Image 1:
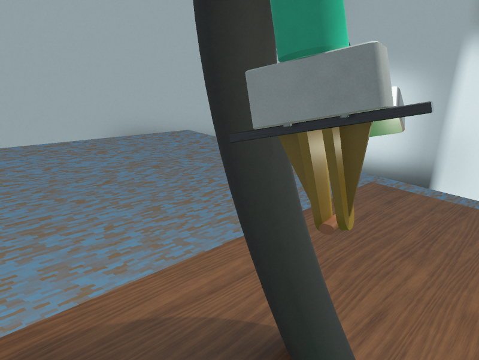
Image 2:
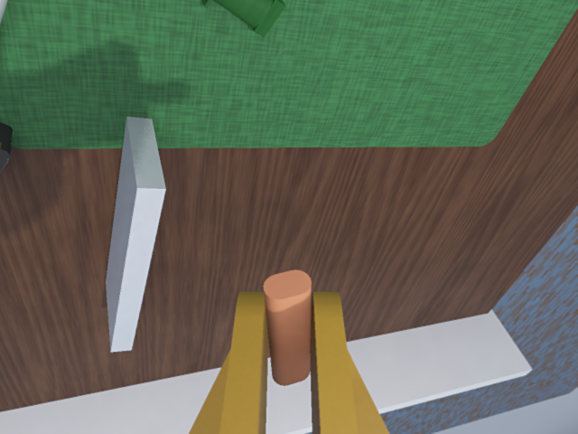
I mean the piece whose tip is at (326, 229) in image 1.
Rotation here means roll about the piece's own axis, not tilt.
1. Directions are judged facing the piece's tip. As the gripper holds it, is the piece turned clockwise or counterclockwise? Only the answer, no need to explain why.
Clockwise
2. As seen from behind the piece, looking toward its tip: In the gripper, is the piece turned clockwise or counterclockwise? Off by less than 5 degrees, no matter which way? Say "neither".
Counterclockwise
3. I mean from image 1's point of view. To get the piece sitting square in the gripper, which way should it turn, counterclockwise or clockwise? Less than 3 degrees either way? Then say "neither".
Counterclockwise
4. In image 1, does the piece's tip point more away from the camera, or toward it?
Toward
